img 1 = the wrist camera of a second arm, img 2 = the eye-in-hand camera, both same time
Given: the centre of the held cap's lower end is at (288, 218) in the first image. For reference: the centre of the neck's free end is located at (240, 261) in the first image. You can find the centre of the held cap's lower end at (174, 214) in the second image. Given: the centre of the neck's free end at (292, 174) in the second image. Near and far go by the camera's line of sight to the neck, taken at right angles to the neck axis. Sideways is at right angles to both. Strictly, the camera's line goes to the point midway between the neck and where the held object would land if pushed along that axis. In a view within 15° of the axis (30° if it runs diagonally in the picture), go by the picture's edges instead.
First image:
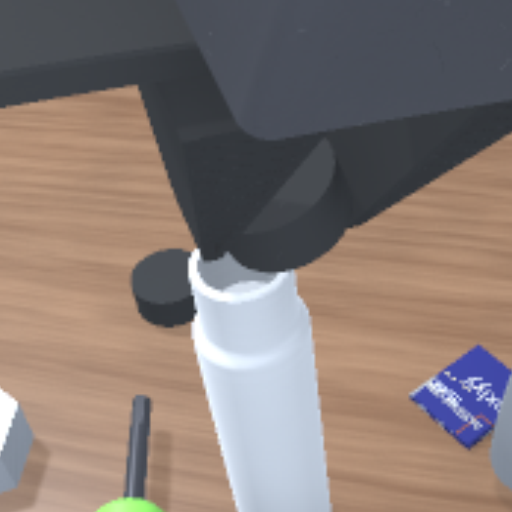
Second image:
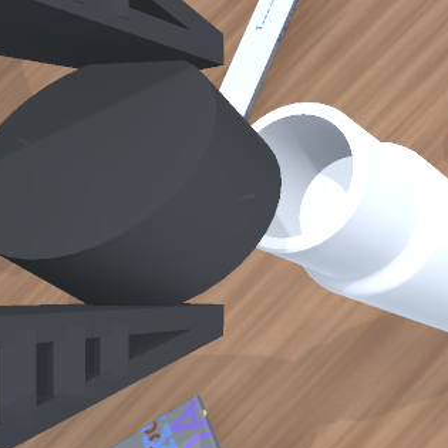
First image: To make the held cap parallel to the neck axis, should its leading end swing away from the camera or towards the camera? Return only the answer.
towards
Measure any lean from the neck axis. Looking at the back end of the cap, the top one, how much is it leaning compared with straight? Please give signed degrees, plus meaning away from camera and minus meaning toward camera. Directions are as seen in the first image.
-4.9°
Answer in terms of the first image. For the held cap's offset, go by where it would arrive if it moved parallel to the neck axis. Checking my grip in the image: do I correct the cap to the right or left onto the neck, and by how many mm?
Left, 9.8 mm
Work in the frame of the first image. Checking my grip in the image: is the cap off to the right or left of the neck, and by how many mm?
Right, 9.8 mm
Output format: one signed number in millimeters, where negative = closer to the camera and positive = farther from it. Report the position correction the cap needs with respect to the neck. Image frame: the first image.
1.9
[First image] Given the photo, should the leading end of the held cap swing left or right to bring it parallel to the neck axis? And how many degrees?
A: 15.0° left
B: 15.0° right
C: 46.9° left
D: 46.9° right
A
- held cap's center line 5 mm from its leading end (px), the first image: (278, 200)
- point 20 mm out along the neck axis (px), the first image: (226, 181)
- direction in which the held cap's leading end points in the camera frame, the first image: [0.27, 0.58, 0.77]
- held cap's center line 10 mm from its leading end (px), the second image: (104, 158)
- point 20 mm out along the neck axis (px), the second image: (166, 104)
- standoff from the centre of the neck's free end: 11.1 mm
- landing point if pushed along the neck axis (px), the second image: (243, 240)
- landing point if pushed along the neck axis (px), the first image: (293, 261)
